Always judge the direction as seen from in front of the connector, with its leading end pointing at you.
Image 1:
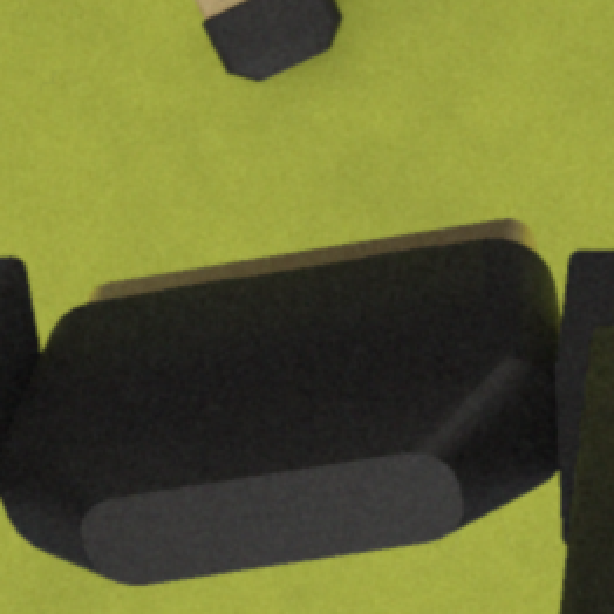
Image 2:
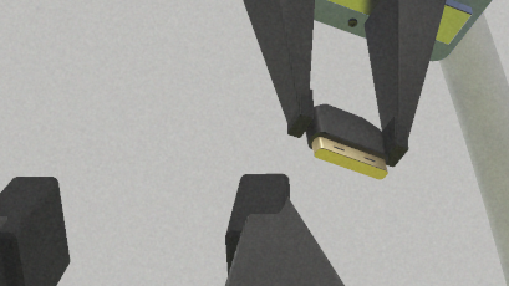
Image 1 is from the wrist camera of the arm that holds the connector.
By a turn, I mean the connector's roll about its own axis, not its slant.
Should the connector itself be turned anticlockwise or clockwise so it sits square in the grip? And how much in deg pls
Anticlockwise, 7°
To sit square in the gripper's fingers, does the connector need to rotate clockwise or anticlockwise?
Anticlockwise
